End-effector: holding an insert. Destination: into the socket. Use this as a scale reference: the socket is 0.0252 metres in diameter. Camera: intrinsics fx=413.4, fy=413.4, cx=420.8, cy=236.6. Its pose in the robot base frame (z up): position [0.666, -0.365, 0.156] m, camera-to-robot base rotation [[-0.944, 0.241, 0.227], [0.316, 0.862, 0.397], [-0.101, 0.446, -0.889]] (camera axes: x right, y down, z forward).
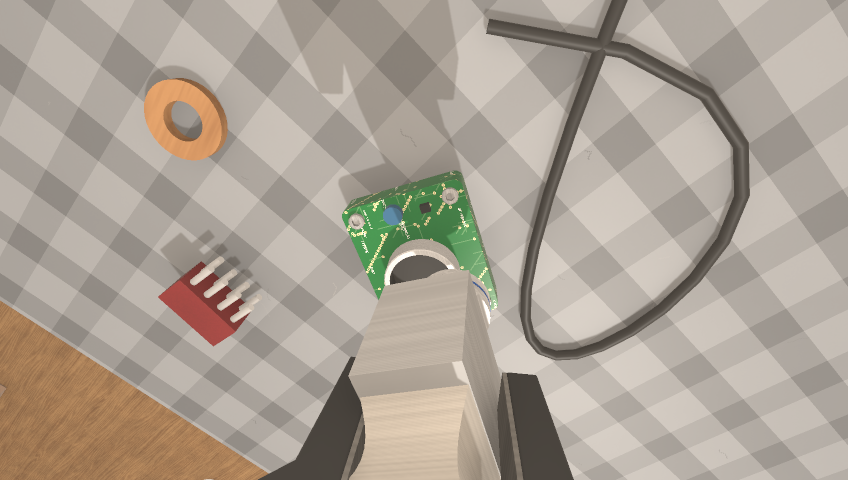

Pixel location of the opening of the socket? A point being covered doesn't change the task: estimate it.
x=421, y=283
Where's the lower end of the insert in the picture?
x=453, y=298
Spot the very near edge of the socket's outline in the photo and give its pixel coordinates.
x=424, y=255
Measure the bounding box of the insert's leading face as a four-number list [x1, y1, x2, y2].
[420, 269, 488, 325]
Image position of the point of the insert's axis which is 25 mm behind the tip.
x=447, y=347
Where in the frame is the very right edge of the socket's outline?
x=453, y=287
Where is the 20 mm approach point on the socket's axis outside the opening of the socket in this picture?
x=415, y=314
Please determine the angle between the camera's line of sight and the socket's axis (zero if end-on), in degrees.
33
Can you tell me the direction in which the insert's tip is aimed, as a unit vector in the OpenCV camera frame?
[0.14, -0.44, 0.89]
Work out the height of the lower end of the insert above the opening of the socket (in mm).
16.8
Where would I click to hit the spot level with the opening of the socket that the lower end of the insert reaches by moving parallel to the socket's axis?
x=455, y=272
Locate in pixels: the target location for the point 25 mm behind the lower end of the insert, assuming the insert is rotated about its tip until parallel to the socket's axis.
x=451, y=347
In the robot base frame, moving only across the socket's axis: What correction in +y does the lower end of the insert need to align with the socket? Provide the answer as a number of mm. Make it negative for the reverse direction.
1.2
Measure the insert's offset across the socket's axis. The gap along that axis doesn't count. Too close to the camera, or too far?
Too close.
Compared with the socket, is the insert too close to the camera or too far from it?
Too close
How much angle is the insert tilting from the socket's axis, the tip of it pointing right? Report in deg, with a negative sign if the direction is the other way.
2
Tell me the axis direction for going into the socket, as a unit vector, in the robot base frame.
[0.00, 0.00, -1.00]
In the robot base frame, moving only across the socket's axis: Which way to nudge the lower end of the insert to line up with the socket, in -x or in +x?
+x
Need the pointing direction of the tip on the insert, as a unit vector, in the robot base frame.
[-0.04, 0.01, -1.00]
